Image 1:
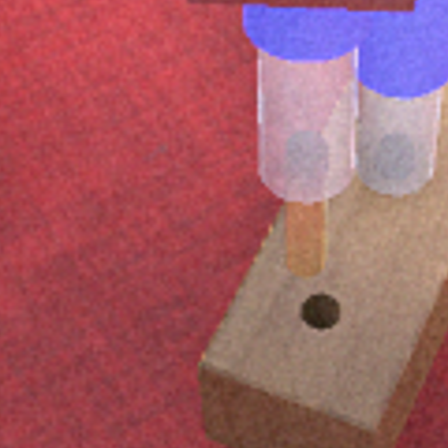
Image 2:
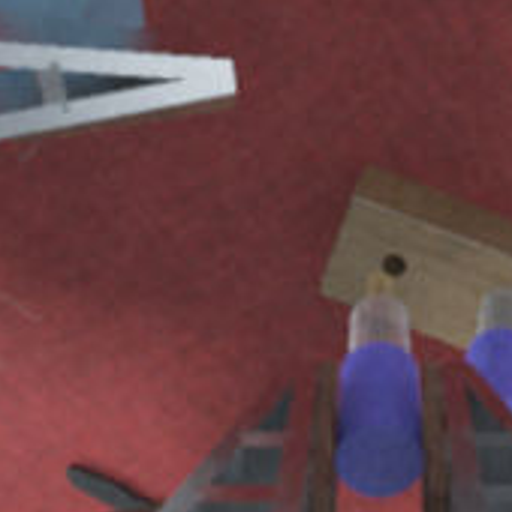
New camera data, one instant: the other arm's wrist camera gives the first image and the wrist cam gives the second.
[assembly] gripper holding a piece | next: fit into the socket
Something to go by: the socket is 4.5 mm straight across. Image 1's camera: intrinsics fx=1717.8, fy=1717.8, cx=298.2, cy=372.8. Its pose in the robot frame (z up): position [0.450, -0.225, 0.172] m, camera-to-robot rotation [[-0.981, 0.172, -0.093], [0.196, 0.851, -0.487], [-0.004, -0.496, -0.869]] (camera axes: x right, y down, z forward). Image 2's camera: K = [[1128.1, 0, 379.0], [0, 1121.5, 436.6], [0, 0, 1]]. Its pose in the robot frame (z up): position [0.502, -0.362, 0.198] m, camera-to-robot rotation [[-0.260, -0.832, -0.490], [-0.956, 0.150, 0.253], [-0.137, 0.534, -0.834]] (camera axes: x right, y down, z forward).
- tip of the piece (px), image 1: [305, 263]
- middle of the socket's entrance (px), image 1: [321, 311]
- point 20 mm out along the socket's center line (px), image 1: [322, 201]
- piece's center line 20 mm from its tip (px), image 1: [306, 118]
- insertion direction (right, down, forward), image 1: [0.00, 0.50, 0.87]
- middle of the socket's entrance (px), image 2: [393, 265]
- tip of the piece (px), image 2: [379, 283]
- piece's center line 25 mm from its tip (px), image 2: [379, 353]
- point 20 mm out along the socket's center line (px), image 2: [378, 316]
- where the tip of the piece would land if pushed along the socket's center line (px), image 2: [387, 257]
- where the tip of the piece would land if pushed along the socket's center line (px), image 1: [306, 319]
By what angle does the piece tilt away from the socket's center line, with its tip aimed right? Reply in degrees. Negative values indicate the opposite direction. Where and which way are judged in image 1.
0
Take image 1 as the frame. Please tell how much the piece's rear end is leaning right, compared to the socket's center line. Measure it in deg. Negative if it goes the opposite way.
0
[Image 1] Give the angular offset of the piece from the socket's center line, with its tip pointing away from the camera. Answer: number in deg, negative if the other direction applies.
-8
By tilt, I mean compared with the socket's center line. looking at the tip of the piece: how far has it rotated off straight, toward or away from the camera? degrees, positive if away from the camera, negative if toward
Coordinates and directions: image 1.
-8°
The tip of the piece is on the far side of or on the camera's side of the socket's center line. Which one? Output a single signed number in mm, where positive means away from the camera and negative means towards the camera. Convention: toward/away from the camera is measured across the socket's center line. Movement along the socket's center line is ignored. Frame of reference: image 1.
-1.0
